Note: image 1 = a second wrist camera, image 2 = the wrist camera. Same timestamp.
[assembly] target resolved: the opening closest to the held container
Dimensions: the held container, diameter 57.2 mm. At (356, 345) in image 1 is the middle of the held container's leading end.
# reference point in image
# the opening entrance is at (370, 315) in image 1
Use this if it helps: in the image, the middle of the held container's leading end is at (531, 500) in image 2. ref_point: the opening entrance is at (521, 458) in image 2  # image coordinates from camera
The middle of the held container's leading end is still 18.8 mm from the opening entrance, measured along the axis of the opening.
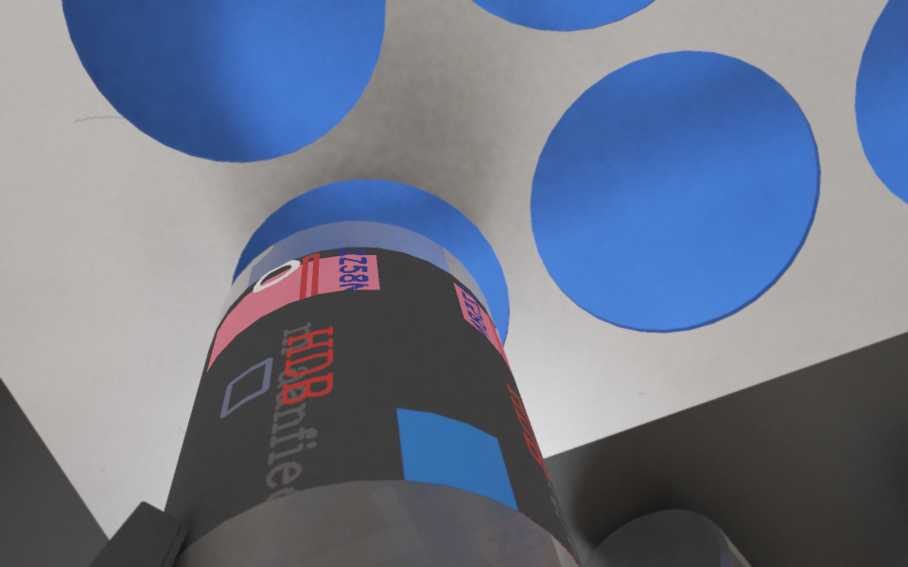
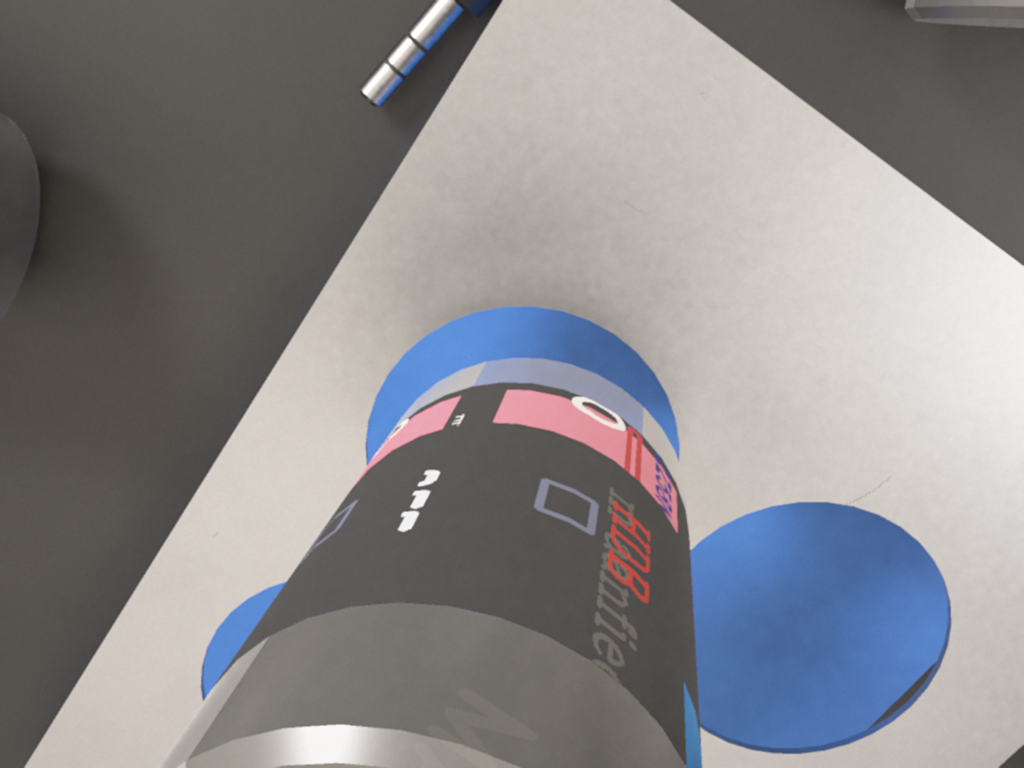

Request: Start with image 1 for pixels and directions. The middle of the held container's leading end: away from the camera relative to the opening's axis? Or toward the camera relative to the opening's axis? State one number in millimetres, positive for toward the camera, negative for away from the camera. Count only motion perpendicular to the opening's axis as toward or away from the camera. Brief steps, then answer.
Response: Image 1: leading end at (356, 345), opening at (370, 315)
Image 2: leading end at (531, 500), opening at (521, 458)
Let g be the gap along the axis, d the offset away from image 1's camera, and s the offset to the right in image 1
s ≈ -2.0 mm
In image 1 it looks 6.6 mm out along the axis: 0.4 g + 0.92 d + 0.01 s = 6.6
In image 2 it looks 7.7 mm out along the axis: 0.41 g - 0.81 d + 0.41 s = 7.7
Solving: g = 18.8 mm, d = -1.0 mm
So: 1.0
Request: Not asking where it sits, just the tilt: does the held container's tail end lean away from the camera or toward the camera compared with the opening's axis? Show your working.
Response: If it were straight, the held container would be seen about 26° from end-on
It's seen about 29° from end-on
Its tail end leans 29 - 26 = 3° away from the camera, so its leading end points toward the camera
So: away
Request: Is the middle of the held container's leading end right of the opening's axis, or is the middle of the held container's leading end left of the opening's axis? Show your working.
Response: Leading end at (356, 345), opening at (370, 315)
Gap along the axis ≈ 18.8 mm
Pushed straight in, it lands at (362, 310)
Its miss has a component of 8.5 px left
Scale that way ≈ 4.37 px/mm
Offset = 8.5 / 4.37 = 1.9 mm
So: left
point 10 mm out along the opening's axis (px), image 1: (367, 333)
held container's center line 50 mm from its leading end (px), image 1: (363, 502)
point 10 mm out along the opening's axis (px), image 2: (520, 479)
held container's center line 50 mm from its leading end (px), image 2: (484, 661)
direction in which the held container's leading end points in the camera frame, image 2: [0.15, -0.33, 0.93]
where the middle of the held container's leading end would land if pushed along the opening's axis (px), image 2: (532, 458)
